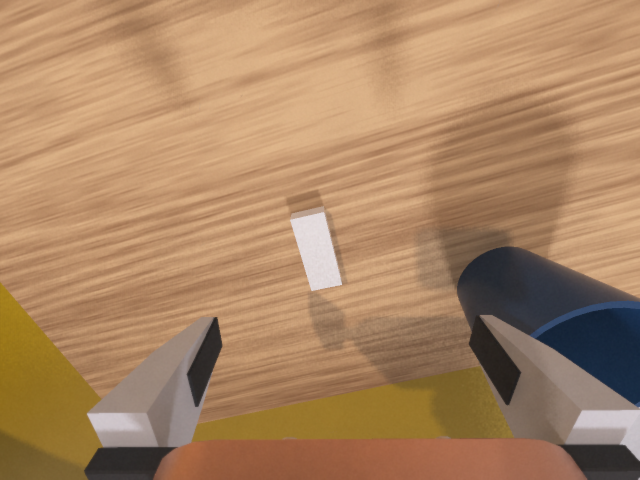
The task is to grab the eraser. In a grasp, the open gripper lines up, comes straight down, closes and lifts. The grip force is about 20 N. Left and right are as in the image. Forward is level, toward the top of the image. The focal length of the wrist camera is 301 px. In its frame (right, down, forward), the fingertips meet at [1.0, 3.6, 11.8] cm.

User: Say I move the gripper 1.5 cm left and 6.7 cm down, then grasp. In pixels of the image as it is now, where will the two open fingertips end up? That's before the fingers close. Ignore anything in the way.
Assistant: [229, 253] and [395, 252]

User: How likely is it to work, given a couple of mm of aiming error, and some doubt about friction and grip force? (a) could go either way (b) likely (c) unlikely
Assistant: c
